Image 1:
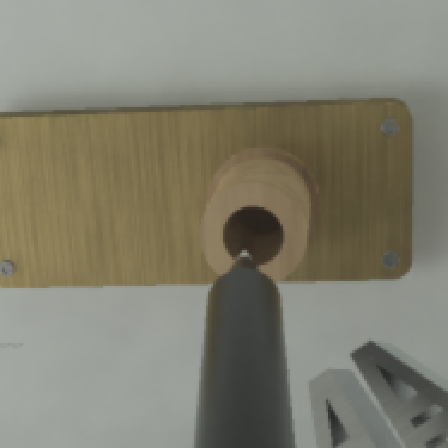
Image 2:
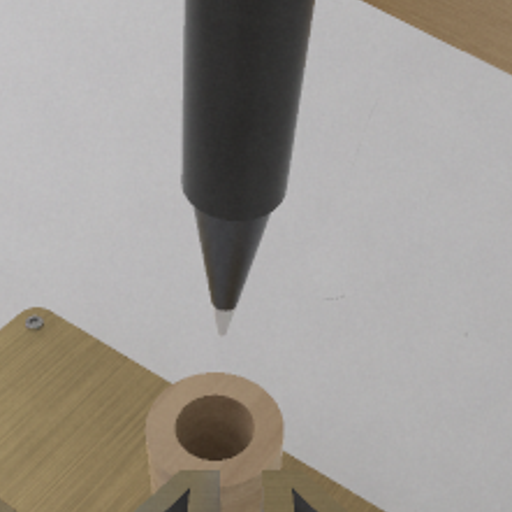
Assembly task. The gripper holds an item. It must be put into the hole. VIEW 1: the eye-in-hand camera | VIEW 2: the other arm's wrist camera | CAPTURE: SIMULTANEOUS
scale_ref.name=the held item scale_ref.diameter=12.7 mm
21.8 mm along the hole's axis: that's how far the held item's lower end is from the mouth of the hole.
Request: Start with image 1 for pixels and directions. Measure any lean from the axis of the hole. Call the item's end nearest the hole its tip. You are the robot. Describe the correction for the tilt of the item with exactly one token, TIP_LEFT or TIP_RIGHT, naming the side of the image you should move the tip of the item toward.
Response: TIP_RIGHT
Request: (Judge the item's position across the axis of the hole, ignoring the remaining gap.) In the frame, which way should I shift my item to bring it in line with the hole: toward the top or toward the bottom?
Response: bottom
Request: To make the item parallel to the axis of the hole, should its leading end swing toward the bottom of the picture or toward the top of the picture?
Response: Down
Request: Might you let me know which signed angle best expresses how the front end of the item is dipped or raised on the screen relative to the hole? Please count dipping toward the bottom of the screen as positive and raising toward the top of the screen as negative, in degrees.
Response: -2°
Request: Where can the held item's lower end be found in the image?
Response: (244,254)
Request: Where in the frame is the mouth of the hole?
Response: (253,236)
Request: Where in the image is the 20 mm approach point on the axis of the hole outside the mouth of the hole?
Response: (245,261)
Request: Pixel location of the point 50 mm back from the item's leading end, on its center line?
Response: (244,347)
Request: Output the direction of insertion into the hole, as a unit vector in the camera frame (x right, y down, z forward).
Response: [0.08, -0.35, 0.93]
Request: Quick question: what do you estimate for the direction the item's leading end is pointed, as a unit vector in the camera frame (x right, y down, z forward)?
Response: [0.00, -0.38, 0.93]
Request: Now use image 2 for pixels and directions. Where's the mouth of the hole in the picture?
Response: (214,426)
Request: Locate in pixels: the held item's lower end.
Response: (222,332)
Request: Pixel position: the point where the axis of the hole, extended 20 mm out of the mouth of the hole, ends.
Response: (214,348)
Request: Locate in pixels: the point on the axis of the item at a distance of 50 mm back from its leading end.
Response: (246,30)
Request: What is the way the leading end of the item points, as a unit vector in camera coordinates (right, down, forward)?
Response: [-0.07, 0.59, 0.81]
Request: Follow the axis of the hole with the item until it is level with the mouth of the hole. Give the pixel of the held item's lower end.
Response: (221,419)
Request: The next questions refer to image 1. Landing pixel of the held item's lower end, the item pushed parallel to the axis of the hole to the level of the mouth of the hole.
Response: (252,227)
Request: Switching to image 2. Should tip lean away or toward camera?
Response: toward
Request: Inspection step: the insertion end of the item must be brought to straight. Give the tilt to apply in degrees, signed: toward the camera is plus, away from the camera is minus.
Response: 4°
